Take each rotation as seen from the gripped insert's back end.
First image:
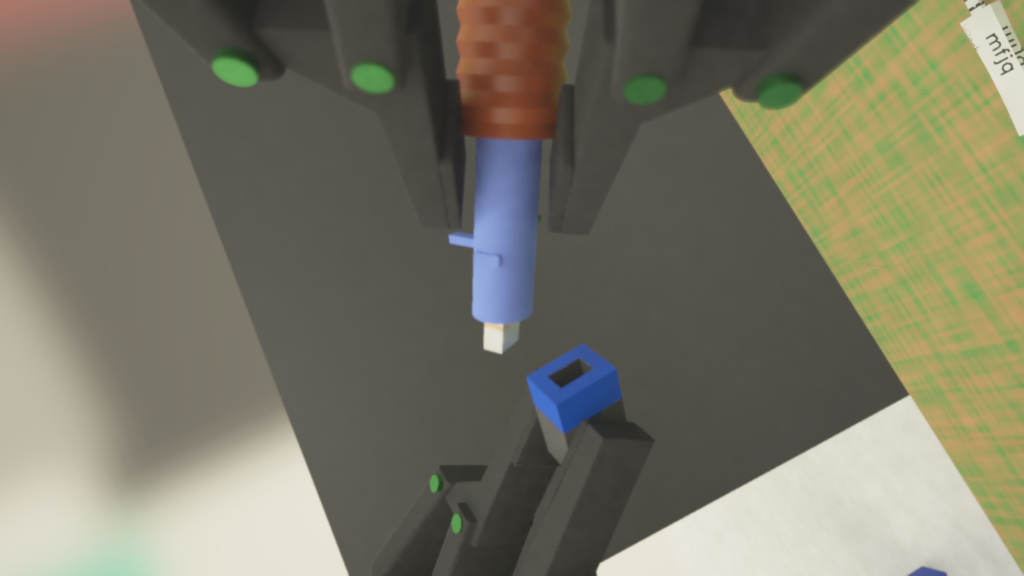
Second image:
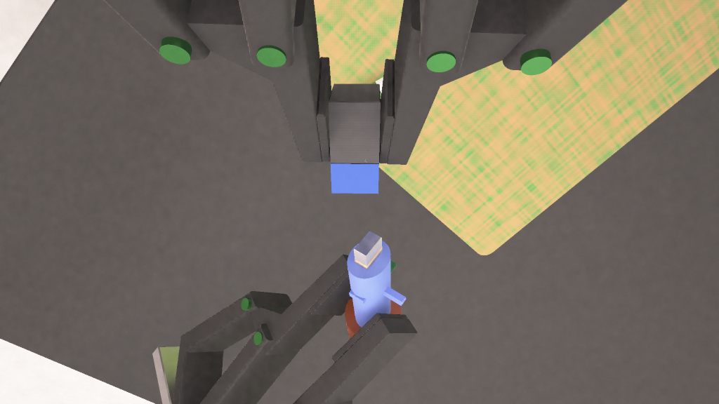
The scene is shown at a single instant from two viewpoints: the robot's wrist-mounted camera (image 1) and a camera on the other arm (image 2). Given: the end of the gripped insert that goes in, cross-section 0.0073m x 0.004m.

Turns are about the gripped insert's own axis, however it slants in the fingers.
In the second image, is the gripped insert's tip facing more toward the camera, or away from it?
Toward
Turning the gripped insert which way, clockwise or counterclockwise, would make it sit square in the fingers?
Counterclockwise
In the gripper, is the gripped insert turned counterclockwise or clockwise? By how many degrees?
27° clockwise
